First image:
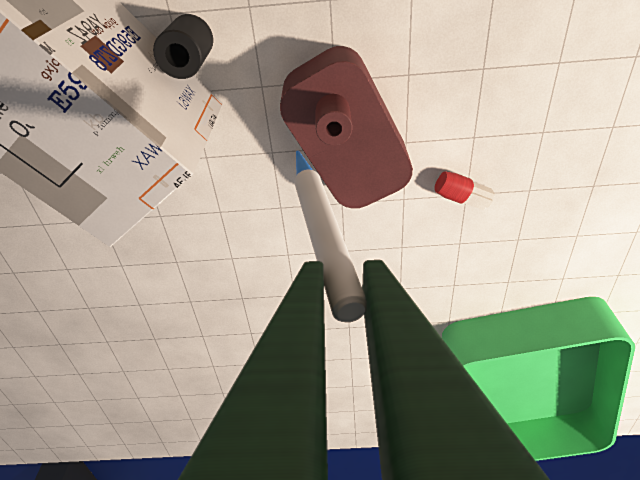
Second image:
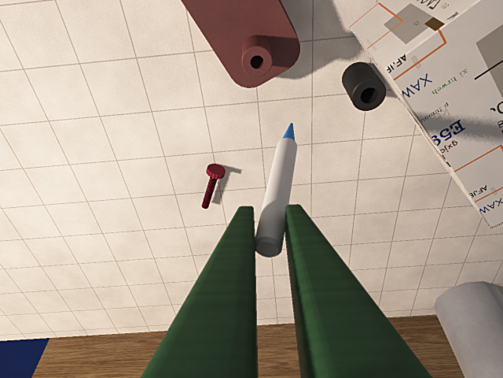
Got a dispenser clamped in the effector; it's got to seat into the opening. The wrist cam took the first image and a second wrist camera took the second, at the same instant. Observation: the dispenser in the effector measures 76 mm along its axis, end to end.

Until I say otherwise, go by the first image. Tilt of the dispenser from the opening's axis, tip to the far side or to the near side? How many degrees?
0°
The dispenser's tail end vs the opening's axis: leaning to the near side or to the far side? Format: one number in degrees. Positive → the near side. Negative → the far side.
0
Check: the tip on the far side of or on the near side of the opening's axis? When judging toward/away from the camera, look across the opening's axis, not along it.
near side
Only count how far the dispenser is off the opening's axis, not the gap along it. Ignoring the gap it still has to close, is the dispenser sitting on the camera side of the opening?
Yes
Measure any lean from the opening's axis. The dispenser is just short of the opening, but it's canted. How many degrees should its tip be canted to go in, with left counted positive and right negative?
-11°
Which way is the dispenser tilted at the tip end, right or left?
Left
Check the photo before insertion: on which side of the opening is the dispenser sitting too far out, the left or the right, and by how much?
The left, 14.1 mm
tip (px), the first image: [297, 152]
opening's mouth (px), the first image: [334, 129]
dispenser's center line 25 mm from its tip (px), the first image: [310, 190]
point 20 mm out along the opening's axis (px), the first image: [335, 150]
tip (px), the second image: [291, 124]
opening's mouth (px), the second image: [257, 62]
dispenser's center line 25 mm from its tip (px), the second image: [285, 154]
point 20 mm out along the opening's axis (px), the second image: [257, 76]
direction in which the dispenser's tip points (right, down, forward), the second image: [0.18, -0.60, 0.78]
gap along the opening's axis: 45.3 mm
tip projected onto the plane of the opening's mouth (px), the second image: [283, 84]
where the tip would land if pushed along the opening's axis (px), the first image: [300, 102]
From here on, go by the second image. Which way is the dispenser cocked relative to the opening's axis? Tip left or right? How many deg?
10° right
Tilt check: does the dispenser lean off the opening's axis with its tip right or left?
right
